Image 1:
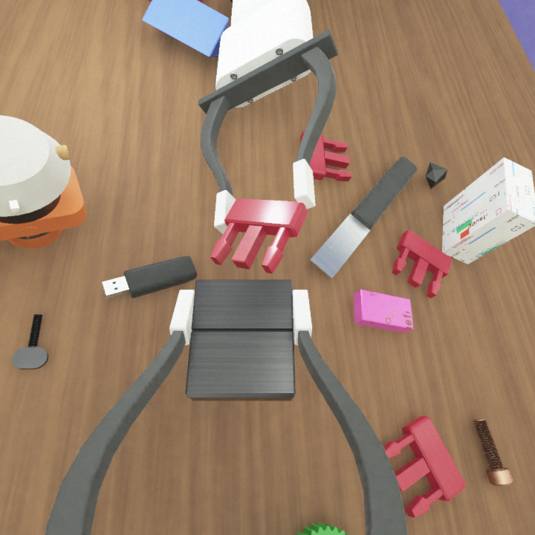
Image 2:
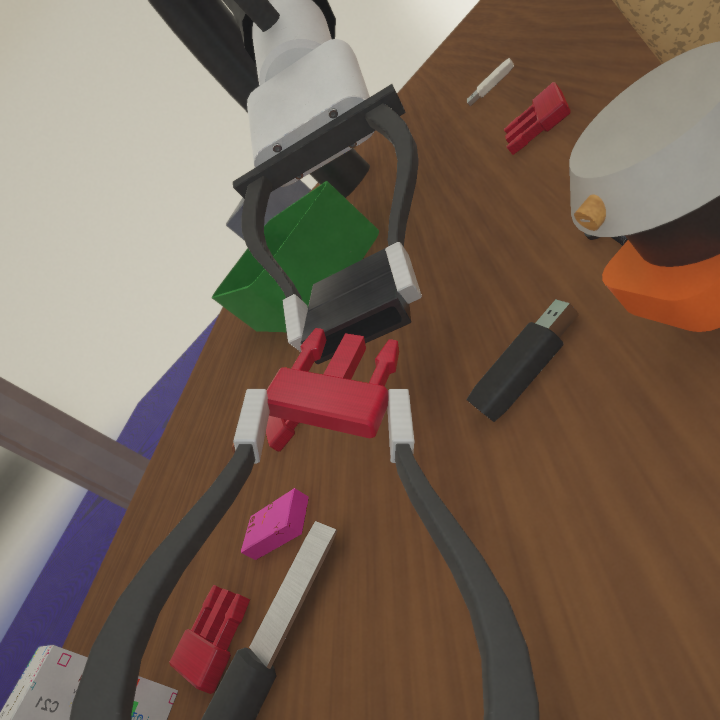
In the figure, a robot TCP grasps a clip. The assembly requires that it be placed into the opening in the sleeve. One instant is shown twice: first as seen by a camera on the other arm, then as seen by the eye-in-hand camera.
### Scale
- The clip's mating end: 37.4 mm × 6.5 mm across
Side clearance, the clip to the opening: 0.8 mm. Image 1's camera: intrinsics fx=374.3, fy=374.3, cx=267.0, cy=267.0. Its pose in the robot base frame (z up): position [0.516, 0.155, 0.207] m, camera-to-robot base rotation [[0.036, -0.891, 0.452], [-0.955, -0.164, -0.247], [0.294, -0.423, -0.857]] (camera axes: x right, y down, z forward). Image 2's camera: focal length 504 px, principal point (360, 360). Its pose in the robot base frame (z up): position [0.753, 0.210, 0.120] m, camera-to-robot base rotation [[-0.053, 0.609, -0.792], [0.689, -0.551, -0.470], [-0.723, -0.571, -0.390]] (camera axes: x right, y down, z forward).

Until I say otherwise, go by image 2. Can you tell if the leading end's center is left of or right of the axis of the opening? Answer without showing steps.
right
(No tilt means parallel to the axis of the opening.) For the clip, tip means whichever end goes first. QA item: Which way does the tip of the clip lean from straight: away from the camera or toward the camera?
The tip leans 14° toward the camera.
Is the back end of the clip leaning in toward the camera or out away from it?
away
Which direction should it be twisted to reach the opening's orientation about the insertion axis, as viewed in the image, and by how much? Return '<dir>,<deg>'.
counterclockwise,23
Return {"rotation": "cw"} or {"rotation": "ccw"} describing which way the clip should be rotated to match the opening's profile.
{"rotation": "ccw"}
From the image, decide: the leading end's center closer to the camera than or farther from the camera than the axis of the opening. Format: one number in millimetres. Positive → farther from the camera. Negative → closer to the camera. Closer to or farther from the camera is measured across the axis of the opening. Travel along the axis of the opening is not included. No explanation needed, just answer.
-3.1
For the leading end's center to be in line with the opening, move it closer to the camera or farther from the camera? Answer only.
farther
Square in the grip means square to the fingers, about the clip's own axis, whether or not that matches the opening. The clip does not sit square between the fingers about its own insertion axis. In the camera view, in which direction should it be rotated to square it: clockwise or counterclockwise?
Clockwise
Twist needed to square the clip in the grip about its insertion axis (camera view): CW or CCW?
CW
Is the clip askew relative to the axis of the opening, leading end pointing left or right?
right
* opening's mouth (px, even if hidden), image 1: (244, 285)
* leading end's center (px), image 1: (240, 265)
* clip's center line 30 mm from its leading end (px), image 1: (264, 217)
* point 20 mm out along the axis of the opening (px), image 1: (245, 248)
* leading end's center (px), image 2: (356, 340)
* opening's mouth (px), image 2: (354, 333)
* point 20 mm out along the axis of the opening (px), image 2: (353, 363)
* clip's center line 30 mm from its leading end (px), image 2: (325, 400)
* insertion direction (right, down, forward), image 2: [0.02, -0.59, 0.81]
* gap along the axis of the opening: 9.5 mm
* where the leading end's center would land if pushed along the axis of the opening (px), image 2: (357, 326)
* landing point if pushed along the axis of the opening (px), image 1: (239, 283)
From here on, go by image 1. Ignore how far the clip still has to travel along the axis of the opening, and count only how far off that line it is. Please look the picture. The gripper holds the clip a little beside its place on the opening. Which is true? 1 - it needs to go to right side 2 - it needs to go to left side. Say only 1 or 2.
1
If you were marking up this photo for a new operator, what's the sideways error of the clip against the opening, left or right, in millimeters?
Left, 2.4 mm
